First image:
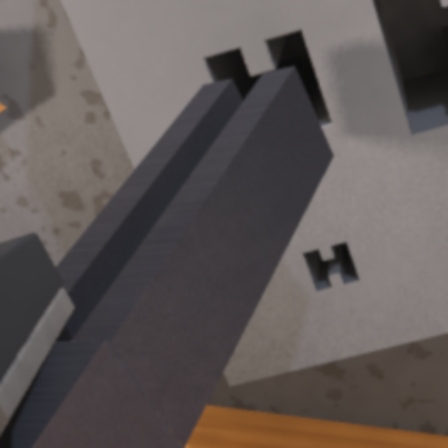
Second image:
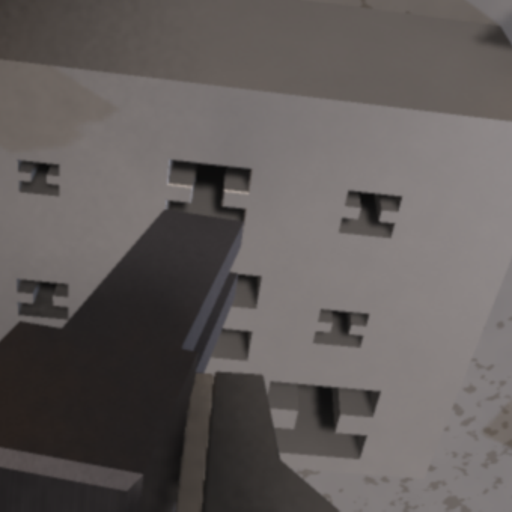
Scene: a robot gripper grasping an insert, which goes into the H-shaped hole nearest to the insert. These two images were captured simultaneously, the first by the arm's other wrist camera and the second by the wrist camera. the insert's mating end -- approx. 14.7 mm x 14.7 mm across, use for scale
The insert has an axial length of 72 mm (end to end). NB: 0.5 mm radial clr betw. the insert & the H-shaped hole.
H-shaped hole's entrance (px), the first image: (269, 91)
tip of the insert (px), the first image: (269, 120)
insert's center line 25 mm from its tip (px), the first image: (193, 237)
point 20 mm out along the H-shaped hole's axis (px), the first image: (254, 137)
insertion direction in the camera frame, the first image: [0.00, -0.39, 0.92]
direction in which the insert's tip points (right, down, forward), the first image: [0.27, -0.59, 0.76]
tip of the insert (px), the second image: (199, 253)
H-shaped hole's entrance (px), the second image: (207, 196)
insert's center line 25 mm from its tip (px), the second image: (162, 315)
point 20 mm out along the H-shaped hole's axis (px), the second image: (197, 267)
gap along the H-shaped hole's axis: 14.7 mm
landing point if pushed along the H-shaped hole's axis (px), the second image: (206, 203)
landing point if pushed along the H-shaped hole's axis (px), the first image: (278, 88)
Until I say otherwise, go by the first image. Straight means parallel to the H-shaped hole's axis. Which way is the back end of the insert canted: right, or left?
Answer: It's canted left.
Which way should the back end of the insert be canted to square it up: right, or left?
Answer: It should be canted right.
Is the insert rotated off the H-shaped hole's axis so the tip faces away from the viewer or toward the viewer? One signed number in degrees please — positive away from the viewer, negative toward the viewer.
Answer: -19
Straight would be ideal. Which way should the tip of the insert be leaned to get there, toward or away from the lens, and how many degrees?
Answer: Away from the lens, 19°
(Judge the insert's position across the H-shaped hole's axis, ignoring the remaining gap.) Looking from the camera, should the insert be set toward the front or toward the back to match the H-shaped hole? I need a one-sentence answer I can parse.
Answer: It should be set toward the back.
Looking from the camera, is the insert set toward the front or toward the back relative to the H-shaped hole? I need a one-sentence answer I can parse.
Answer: It is set toward the front.
